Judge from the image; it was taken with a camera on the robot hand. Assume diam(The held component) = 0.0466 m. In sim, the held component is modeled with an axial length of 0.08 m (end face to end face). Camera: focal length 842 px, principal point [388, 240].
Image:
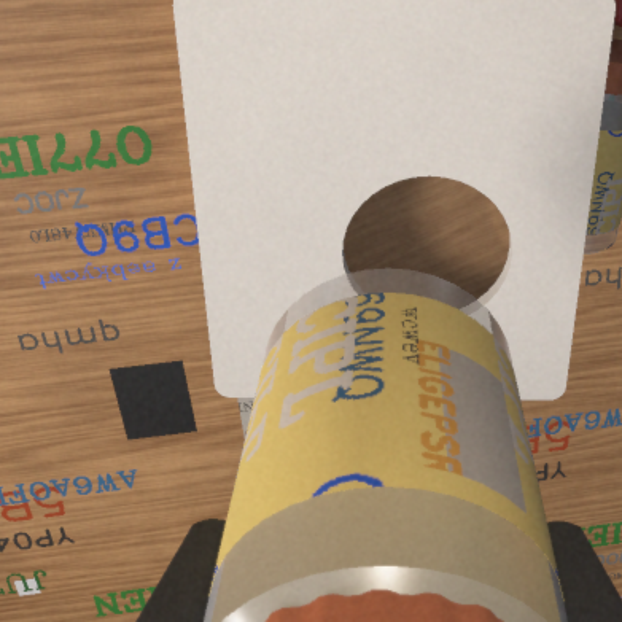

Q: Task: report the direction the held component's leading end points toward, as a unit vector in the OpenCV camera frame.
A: [0.00, -0.46, 0.89]
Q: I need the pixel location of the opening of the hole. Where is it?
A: [427, 254]
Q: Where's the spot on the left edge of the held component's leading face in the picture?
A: [276, 373]
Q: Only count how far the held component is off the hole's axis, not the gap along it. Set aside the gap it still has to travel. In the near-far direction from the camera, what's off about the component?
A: It's too near the camera.
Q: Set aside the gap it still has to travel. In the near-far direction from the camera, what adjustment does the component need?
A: Move it farther from the camera.
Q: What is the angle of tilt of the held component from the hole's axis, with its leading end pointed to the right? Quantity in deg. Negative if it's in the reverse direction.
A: 0
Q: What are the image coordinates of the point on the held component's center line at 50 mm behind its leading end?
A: [386, 589]
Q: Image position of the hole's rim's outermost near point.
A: [424, 176]
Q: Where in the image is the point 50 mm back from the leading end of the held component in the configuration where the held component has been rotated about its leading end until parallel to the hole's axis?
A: [386, 589]
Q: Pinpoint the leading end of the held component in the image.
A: [387, 369]
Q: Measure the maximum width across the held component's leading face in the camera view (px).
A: 224 px
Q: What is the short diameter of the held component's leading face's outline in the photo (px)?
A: 182 px
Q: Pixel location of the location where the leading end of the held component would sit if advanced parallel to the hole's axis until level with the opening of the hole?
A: [388, 194]
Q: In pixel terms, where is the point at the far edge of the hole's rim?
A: [429, 325]
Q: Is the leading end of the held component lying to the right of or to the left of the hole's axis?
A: Left
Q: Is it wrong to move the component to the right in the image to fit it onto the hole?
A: No
